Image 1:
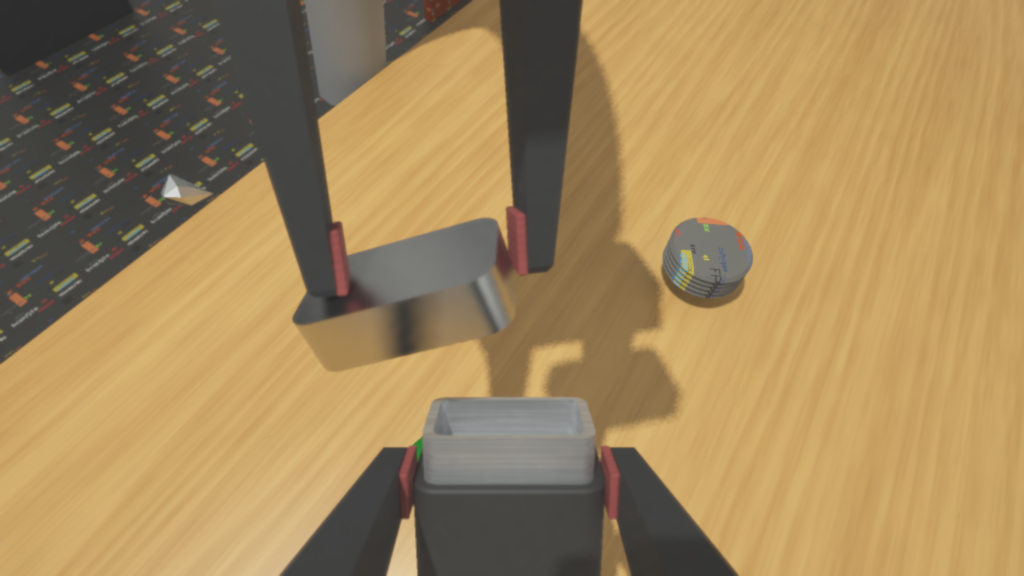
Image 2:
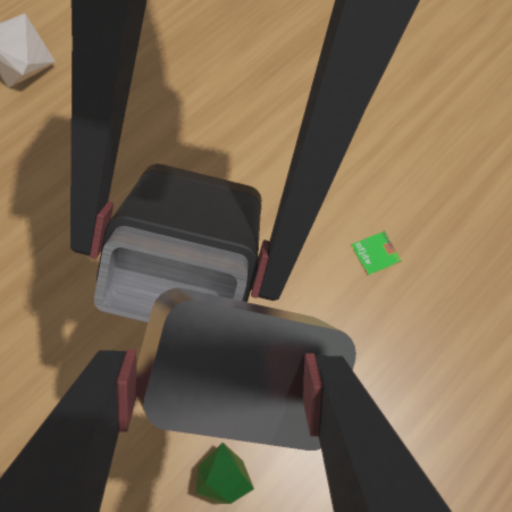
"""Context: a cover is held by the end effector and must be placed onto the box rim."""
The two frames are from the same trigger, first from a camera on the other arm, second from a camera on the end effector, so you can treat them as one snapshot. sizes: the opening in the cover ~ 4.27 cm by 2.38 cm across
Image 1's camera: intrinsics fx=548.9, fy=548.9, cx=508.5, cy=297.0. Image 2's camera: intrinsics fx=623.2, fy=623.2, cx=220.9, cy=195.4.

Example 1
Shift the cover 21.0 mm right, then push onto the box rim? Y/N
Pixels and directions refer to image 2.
No. That move goes the wrong way. Tilt the cover's back end 18° left and 20° away from the camera, pivoting on its leading end. Turn it 4° counterclockwise, as seen from its back end. Shift the cover 21.0 mm left. Then push it straight on.

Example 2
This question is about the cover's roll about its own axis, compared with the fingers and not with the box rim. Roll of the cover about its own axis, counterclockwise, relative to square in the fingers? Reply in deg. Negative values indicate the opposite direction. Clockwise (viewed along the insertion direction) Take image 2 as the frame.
-14
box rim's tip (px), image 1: (509, 416)
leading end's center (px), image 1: (422, 316)
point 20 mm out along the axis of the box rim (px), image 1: (509, 341)
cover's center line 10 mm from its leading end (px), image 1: (405, 283)
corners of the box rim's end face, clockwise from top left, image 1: (433, 397), (584, 397), (597, 438), (420, 438)
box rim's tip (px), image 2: (169, 291)
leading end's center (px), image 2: (235, 359)
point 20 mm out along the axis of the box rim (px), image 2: (156, 327)
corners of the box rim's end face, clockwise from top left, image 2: (104, 238), (249, 274), (230, 342), (92, 308)
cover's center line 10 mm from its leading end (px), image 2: (249, 372)
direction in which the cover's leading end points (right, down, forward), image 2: [-0.29, -0.05, 0.95]
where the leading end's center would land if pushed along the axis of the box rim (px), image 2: (240, 307)
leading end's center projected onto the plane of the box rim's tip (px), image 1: (426, 417)
